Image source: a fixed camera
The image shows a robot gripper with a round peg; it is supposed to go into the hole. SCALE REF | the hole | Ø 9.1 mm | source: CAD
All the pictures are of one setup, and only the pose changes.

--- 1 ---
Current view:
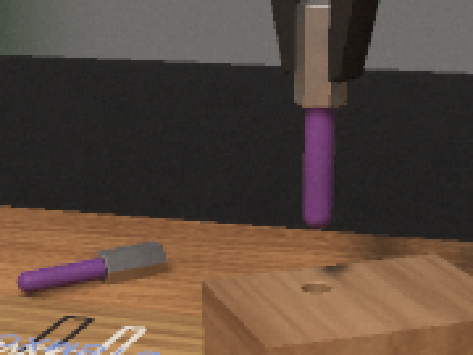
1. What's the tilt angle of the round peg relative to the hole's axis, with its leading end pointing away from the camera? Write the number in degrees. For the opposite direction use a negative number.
0.0
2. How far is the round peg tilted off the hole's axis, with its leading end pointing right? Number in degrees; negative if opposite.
0.0
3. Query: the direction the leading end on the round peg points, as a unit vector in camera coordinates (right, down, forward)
[0.01, 0.91, 0.42]
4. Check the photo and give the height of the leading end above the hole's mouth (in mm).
18.0

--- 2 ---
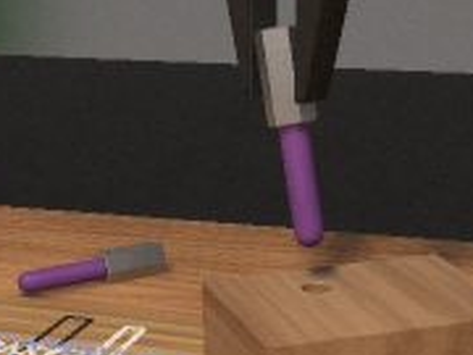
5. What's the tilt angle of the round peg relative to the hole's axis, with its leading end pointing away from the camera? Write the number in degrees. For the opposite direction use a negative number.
-9.5
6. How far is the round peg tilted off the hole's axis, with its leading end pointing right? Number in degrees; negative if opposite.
9.6
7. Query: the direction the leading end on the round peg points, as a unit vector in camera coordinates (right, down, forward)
[0.16, 0.95, 0.25]
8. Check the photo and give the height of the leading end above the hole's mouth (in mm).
11.9

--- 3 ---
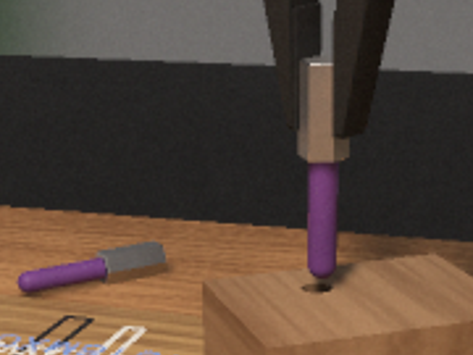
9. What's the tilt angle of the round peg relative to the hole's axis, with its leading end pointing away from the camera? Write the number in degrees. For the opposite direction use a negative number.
0.8
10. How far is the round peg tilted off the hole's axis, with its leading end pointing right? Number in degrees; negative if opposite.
0.2
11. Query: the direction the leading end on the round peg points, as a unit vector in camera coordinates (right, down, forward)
[0.01, 0.90, 0.43]
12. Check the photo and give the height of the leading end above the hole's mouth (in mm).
3.4

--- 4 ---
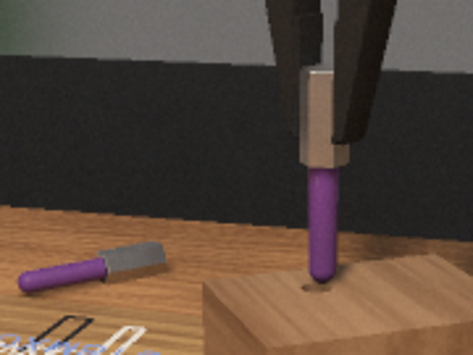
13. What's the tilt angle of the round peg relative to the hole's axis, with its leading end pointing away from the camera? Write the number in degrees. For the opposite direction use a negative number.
0.2
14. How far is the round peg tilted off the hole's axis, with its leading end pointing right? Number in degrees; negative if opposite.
0.4
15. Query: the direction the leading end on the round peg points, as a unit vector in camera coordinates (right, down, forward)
[0.02, 0.91, 0.42]
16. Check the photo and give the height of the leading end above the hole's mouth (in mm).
0.2

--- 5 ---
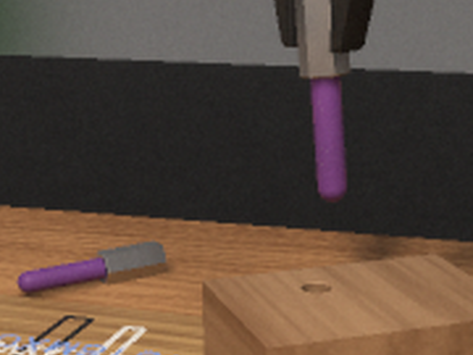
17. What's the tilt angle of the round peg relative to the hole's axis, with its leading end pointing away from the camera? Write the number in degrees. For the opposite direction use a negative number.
-4.4
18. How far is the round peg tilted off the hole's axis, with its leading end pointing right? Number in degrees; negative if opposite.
5.1
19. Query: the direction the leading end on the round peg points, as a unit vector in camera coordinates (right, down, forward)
[0.09, 0.94, 0.34]
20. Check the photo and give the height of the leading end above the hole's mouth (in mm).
24.6

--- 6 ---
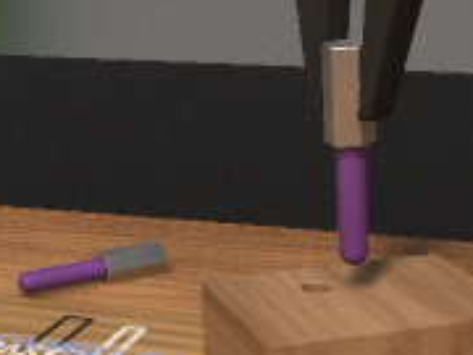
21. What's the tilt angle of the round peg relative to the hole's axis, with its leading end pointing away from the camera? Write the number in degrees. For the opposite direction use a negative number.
1.8
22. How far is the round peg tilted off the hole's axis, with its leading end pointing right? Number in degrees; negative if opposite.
3.4
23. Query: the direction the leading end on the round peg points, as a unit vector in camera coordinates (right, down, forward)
[0.07, 0.90, 0.44]
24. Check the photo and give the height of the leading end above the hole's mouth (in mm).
8.4

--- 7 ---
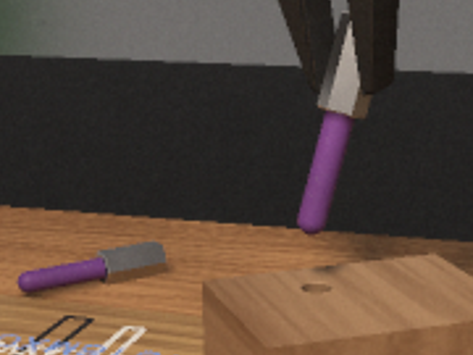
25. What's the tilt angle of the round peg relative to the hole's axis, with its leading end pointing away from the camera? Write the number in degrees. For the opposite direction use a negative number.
-8.7
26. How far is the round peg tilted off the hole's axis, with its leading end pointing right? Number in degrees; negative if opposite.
-14.1
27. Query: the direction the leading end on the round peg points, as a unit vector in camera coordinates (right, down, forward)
[-0.24, 0.93, 0.28]
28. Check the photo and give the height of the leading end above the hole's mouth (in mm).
15.4

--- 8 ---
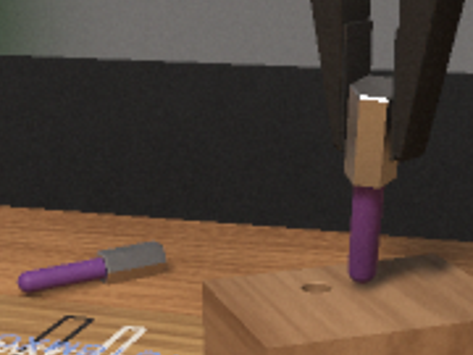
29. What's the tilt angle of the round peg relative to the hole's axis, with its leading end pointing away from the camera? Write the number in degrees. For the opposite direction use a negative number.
17.9
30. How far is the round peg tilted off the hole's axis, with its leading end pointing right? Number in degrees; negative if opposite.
-1.8
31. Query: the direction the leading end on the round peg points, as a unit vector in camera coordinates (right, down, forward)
[0.01, 0.74, 0.68]
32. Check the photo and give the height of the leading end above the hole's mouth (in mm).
2.3
